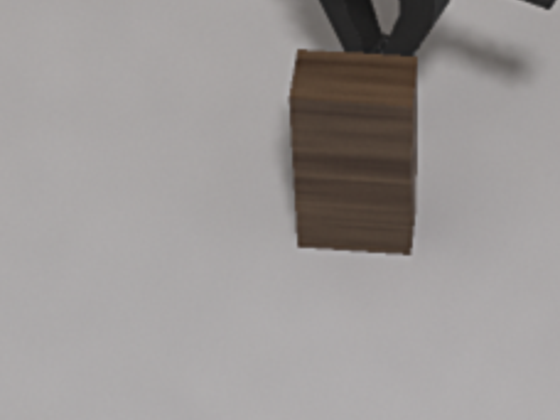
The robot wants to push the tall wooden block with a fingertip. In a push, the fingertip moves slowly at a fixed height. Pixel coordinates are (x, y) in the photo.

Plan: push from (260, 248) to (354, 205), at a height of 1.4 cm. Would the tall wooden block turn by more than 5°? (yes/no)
yes
